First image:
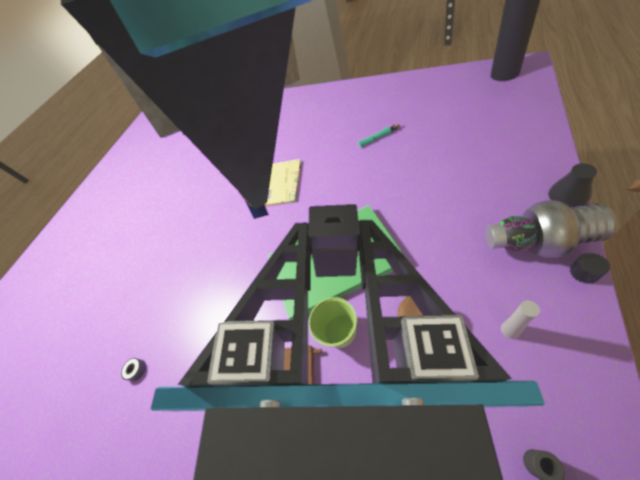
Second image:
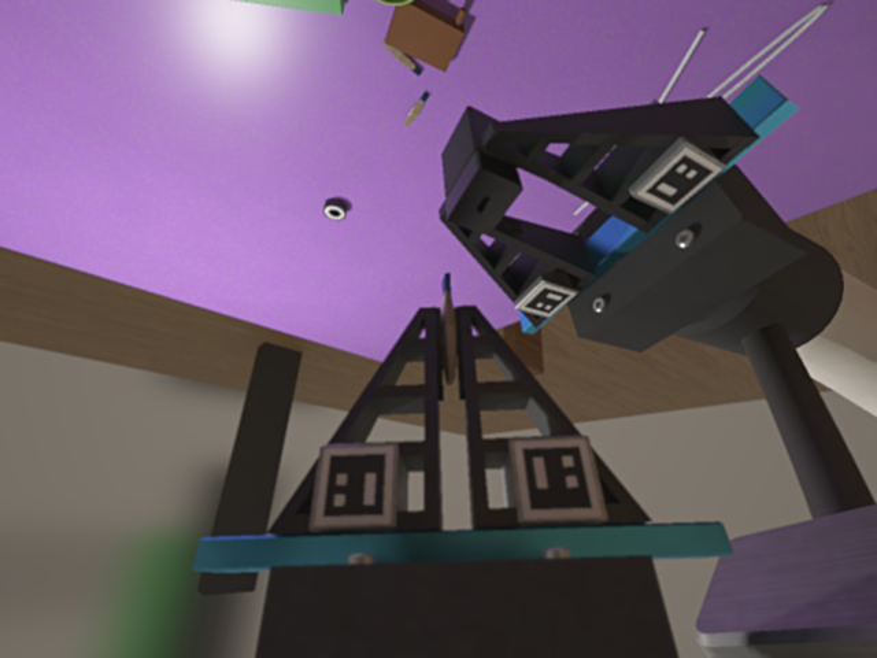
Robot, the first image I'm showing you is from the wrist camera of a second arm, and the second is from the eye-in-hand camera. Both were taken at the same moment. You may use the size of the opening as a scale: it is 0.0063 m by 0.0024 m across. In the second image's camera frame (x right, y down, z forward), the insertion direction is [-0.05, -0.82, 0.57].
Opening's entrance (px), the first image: (333, 219)
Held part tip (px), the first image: (261, 215)
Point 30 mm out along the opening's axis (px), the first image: (330, 153)
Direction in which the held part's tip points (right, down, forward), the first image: [0.11, 0.55, 0.83]
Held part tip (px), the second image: (445, 277)
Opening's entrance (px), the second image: (484, 204)
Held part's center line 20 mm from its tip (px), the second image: (448, 331)
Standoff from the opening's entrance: 5.4 mm
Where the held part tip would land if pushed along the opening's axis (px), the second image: (444, 264)
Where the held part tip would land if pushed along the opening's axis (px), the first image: (264, 224)
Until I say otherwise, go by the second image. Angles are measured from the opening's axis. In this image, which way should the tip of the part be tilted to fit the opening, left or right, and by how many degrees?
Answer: Left, 1.6 degrees
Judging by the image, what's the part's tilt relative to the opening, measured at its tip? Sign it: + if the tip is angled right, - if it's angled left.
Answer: 1.6°
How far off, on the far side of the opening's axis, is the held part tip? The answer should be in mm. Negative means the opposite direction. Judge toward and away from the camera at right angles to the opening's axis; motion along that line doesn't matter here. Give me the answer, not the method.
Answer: 21.2
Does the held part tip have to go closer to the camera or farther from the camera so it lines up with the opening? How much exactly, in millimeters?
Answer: 21.2 mm closer
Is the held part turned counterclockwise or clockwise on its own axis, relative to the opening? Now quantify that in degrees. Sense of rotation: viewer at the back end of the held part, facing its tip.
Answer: 14.1 deg counterclockwise
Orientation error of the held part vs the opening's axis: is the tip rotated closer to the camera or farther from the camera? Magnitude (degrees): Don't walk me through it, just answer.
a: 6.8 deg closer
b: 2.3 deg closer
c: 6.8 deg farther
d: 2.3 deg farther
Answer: b
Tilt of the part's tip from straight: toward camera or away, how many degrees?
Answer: Toward, 2.3°
